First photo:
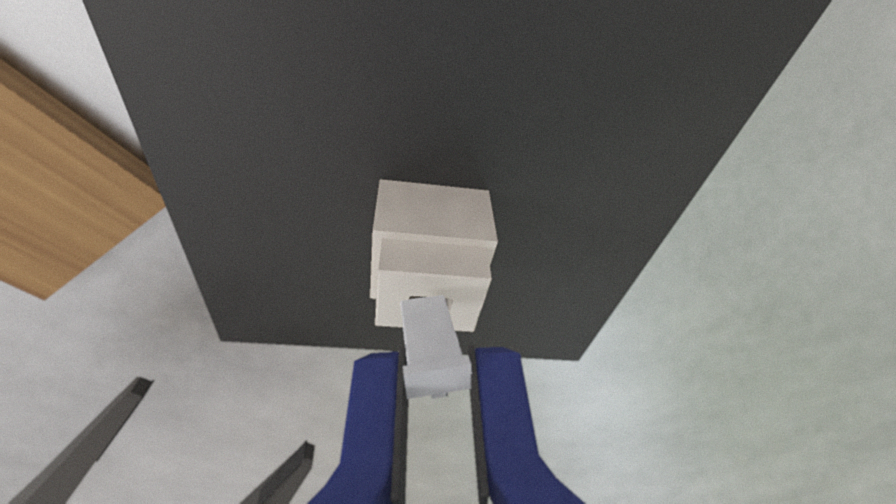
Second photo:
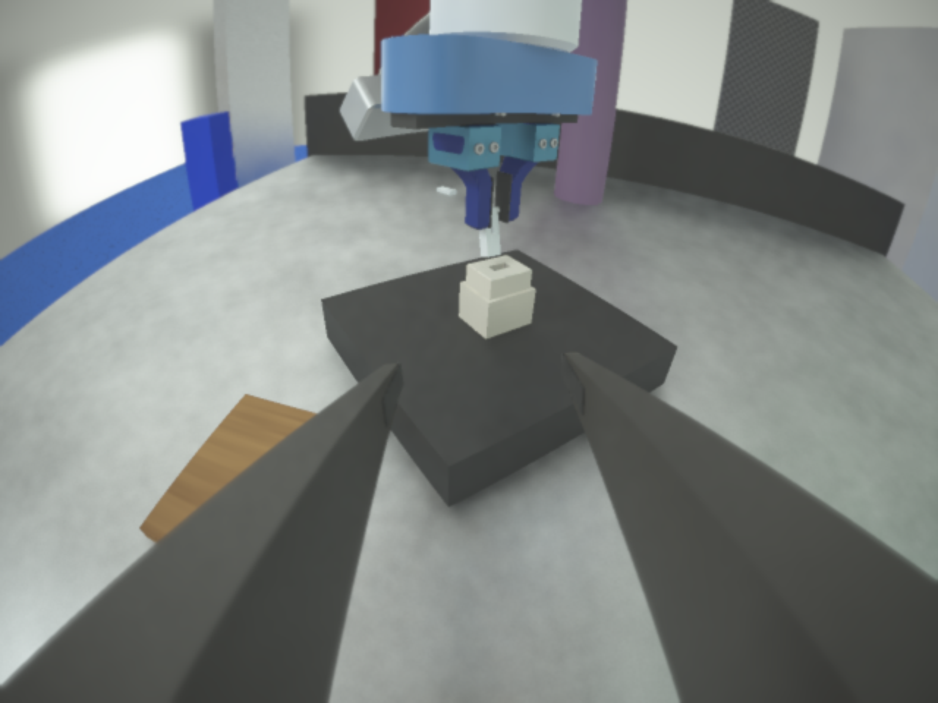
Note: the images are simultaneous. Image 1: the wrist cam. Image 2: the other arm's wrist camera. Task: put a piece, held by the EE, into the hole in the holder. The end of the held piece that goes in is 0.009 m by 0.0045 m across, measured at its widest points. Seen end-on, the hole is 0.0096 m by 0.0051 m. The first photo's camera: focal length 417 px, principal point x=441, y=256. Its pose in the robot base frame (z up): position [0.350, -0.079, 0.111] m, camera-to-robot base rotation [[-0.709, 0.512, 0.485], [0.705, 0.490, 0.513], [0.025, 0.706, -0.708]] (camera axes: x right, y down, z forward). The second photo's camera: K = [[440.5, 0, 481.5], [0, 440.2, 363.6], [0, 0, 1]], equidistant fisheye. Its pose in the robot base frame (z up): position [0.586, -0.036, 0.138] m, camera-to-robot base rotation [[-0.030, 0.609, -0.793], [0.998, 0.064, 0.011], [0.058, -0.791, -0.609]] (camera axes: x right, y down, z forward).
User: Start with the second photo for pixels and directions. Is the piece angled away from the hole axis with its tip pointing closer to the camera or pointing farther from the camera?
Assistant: Closer

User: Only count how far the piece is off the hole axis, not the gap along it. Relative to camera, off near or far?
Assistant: Far

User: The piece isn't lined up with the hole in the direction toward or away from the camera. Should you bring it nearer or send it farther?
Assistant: Nearer

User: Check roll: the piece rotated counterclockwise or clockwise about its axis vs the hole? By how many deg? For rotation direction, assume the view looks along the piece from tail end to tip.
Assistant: 10° counterclockwise

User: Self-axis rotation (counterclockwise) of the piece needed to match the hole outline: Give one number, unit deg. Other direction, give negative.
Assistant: -10

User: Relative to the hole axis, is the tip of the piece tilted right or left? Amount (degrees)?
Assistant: 9° right

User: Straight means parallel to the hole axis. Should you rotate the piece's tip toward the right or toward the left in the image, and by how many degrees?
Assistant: Toward the left, 9°

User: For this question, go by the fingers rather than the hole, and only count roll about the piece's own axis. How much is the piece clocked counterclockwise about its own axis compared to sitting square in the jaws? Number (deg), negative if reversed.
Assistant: 1
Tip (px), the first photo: x=423, y=306
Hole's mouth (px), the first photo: x=430, y=304
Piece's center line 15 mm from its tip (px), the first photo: x=432, y=352
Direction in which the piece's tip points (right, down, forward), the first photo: [-0.15, -0.43, 0.89]
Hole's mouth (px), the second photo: x=499, y=266
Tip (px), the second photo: x=491, y=255
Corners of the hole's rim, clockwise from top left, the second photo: x=487, y=266, x=504, y=262, x=511, y=266, x=494, y=270
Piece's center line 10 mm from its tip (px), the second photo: x=489, y=234
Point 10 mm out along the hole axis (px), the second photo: x=501, y=246
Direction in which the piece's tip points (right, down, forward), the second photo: [0.08, 0.94, 0.32]
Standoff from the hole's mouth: 4.1 mm
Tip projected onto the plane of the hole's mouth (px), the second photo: x=490, y=264
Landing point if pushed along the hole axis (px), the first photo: x=423, y=291

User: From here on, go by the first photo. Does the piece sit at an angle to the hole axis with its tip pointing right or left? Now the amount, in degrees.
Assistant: 7° left

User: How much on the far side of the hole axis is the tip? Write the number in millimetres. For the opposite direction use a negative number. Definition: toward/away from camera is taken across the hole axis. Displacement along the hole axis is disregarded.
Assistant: -4.6
